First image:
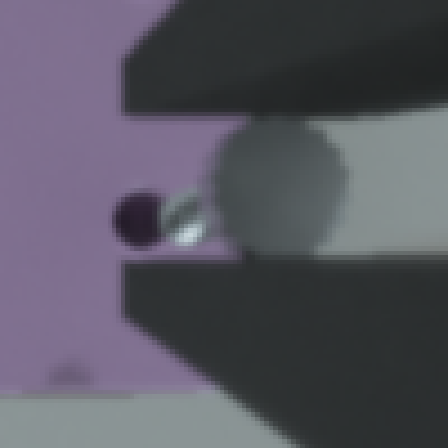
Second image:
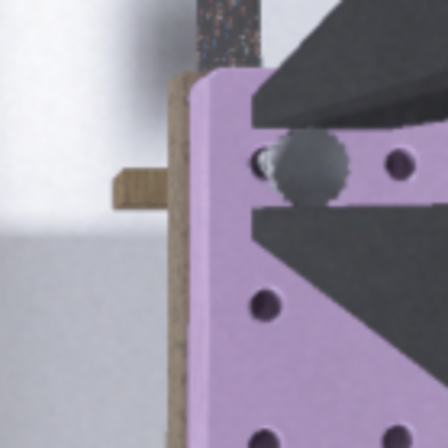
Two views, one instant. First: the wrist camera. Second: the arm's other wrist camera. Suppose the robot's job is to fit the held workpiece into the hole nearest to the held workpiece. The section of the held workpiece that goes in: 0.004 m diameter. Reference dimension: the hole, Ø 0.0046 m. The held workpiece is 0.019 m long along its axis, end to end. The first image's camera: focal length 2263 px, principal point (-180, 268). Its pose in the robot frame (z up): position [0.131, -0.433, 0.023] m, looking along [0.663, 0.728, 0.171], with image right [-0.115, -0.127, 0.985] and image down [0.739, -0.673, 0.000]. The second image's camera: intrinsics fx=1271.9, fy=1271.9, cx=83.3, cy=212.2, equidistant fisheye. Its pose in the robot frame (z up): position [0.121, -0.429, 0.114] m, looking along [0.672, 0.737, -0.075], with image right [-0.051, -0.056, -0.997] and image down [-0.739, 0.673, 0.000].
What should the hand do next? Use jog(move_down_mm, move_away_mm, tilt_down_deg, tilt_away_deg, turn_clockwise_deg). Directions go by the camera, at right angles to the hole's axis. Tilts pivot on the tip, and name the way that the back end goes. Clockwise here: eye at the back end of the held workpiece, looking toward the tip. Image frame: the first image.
jog(-0.1, -0.8, 5, 0, 0)
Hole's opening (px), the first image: (143, 220)
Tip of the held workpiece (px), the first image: (185, 219)
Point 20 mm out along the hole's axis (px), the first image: (236, 214)
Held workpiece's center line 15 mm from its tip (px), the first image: (258, 195)
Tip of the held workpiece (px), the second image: (273, 160)
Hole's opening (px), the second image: (267, 163)
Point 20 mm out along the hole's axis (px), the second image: (303, 156)
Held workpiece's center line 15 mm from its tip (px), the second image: (302, 165)
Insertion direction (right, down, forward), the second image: [-0.08, 0.00, 1.00]
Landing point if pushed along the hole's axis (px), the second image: (261, 162)
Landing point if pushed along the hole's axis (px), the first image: (153, 221)

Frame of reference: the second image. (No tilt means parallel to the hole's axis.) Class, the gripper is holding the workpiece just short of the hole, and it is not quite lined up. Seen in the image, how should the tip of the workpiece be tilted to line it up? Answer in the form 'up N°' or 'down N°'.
down 5°
